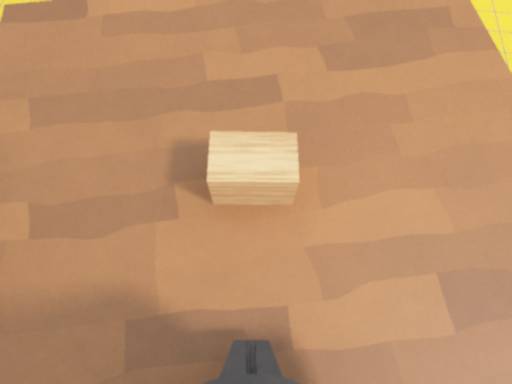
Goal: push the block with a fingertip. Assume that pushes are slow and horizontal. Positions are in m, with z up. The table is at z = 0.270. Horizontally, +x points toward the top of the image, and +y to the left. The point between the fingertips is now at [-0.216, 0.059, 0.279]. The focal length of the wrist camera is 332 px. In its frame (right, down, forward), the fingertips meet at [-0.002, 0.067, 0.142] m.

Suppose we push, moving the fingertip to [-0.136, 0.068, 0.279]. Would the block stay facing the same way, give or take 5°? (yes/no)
no
